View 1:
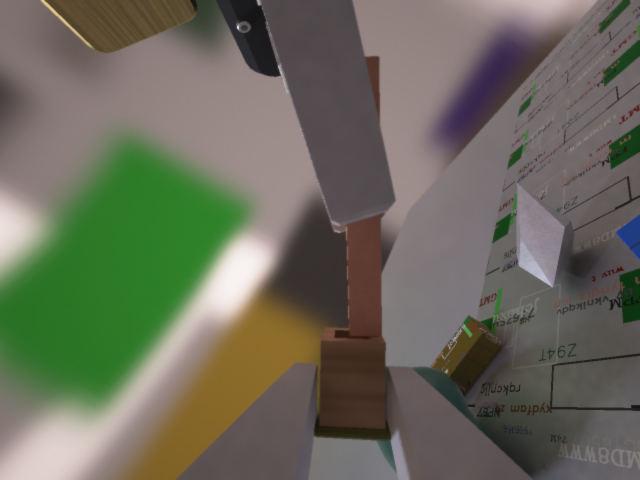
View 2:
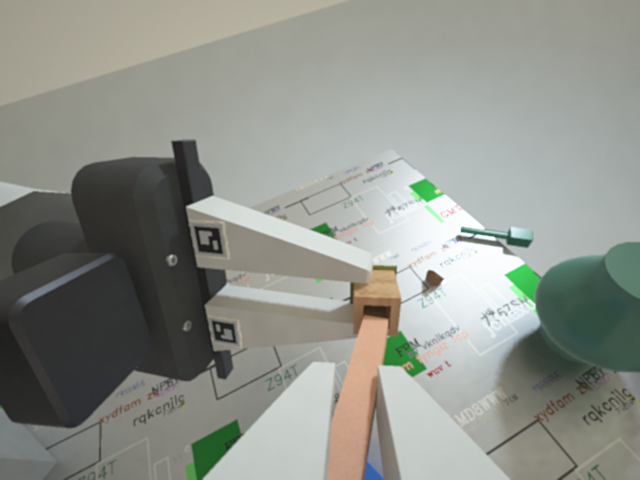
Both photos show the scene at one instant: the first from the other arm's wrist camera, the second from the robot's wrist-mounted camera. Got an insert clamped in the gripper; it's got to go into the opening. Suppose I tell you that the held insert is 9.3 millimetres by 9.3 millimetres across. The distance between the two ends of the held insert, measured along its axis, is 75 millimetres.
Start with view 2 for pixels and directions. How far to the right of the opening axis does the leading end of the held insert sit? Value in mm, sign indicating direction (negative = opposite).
-0.8
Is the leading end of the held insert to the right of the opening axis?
no
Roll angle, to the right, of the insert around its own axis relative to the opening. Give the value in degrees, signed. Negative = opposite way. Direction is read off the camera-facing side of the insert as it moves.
0
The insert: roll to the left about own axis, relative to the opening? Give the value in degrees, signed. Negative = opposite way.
0
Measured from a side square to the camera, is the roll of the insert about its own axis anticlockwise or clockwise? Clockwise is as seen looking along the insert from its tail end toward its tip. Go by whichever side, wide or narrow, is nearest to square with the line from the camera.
anticlockwise
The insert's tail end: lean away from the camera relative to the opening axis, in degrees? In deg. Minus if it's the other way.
-4
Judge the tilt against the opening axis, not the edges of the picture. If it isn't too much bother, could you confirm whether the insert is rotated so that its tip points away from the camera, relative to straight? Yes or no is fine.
Yes
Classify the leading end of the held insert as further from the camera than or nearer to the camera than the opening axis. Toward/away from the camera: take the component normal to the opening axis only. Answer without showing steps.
further
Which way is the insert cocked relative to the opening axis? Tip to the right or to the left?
right
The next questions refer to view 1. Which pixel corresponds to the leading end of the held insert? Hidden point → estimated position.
(364, 330)
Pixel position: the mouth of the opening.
(352, 334)
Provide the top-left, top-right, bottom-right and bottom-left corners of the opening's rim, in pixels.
(335, 329), (368, 330), (371, 339), (334, 337)
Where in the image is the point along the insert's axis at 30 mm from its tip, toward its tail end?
(362, 232)
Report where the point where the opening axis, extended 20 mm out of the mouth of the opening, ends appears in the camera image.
(352, 268)
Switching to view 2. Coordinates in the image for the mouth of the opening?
(376, 316)
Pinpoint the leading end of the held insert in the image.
(375, 326)
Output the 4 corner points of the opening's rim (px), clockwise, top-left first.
(363, 304), (391, 306), (389, 328), (362, 327)
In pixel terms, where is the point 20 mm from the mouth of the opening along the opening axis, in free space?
(380, 353)
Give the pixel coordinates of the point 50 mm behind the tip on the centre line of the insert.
(349, 443)
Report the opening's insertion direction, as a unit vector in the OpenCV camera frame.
[0.08, -0.39, 0.92]
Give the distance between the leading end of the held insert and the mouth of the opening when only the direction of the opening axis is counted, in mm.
1.2 mm
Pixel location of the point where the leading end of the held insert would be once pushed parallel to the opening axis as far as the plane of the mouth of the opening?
(375, 324)
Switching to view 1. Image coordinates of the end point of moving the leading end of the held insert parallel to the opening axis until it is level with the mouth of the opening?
(364, 334)
